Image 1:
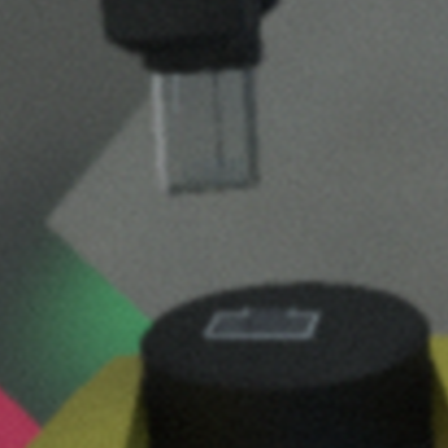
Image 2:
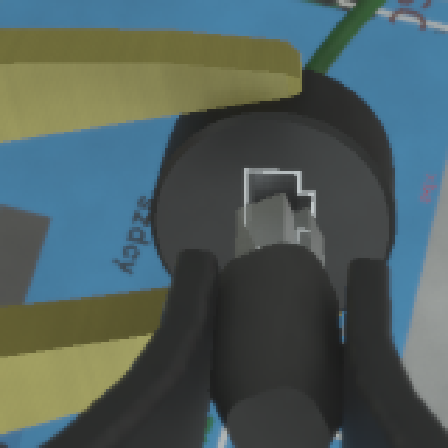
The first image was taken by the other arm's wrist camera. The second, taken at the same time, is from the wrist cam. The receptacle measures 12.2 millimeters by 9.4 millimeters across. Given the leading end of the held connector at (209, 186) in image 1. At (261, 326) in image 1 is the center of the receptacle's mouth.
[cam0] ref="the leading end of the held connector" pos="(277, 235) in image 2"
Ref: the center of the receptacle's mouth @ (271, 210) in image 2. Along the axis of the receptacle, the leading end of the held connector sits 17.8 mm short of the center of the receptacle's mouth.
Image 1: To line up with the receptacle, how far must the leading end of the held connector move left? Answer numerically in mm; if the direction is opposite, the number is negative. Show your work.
Tip at (209, 186), receptacle at (261, 326)
Gap along the axis ≈ 17.8 mm
Pushed straight in, it lands at (218, 321)
Its miss has a component of 42.3 px left
Scale that way ≈ 7.92 px/mm
Offset = 42.3 / 7.92 = 5.3 mm
Answer: -5.3
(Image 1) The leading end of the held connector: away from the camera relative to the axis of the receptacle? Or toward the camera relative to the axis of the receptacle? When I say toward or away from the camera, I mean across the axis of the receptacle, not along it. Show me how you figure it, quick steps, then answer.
Image 1: tip at (209, 186), receptacle at (261, 326)
Image 2: tip at (277, 235), receptacle at (271, 210)
Let g be the gap along the axis, d the offset away from image 1's camera, and s the offset to the right in image 1
s ≈ -5.3 mm
In image 1 it looks 17.7 mm out along the axis: 0.94 g + 0.34 d + 0.01 s = 17.7
In image 2 it looks 1.2 mm across the axis (right is positive): 0.95 d + 0.3 s = 1.2
Solving: g = 17.8 mm, d = 2.9 mm
Answer: Away
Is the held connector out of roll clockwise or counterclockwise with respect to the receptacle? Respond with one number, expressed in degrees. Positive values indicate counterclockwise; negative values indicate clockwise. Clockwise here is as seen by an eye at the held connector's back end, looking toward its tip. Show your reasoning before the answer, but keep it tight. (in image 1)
Across its tip, its midline runs from (163, 191) to (254, 182)
Matched to the receptacle, that would run from (164, 187) to (254, 186)
So it's rolled about 24° counterclockwise
Answer: 24
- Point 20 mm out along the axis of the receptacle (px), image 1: (251, 172)
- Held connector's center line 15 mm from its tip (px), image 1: (201, 66)
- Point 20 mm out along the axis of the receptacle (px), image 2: (262, 281)
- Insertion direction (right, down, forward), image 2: [0.06, -0.41, 0.91]
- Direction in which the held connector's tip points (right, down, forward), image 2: [0.00, -0.41, 0.91]
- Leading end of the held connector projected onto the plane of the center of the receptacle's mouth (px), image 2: (284, 175)
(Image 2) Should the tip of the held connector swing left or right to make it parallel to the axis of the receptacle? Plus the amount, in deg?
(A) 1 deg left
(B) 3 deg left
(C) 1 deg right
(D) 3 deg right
D
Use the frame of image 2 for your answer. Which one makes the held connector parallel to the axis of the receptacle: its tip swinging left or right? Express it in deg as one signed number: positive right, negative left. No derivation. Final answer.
3
